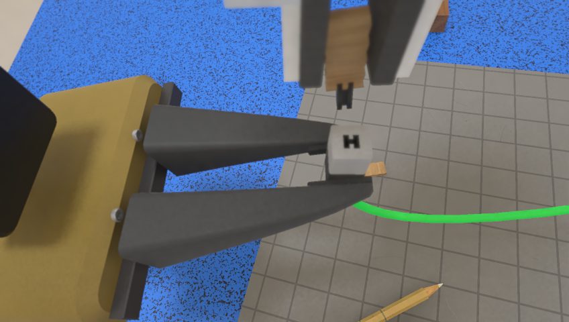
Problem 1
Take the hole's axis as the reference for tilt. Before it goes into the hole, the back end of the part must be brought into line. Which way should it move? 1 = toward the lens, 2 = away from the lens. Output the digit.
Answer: 2
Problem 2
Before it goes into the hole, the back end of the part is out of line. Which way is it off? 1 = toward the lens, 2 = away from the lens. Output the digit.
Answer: 1
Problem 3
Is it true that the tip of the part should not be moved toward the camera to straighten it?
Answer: No
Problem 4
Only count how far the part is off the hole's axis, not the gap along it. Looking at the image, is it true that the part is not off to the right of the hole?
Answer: Yes
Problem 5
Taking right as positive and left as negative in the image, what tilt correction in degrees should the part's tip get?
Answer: -6°
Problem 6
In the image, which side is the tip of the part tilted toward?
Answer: Right
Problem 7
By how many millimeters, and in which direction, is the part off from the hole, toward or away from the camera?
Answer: 11.4 mm away from the camera
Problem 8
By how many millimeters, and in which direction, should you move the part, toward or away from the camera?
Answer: 11.4 mm toward the camera
